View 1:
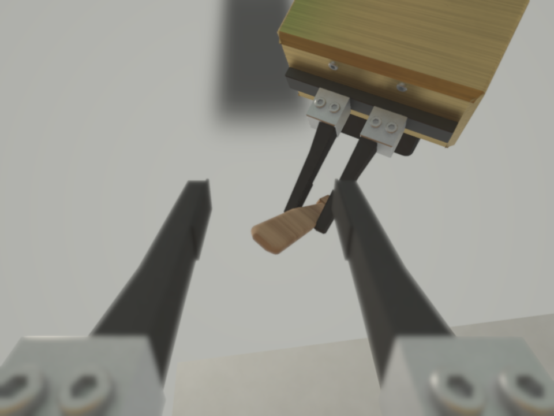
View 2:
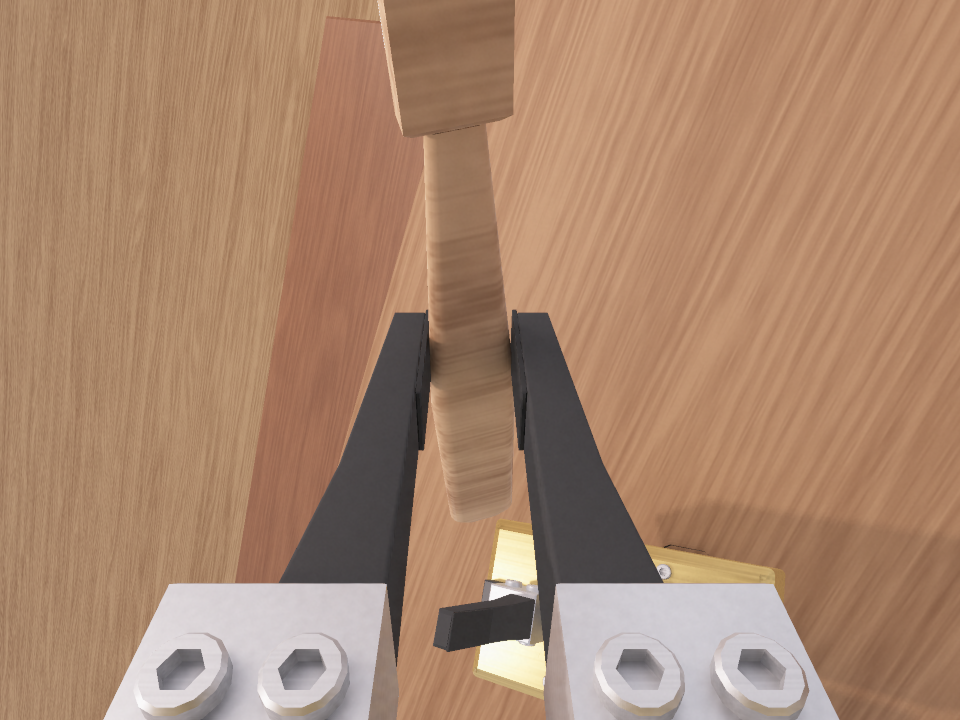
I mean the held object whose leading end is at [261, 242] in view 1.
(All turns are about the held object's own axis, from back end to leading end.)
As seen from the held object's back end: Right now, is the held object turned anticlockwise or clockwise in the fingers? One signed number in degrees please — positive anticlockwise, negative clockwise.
15.5
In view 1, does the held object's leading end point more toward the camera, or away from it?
toward
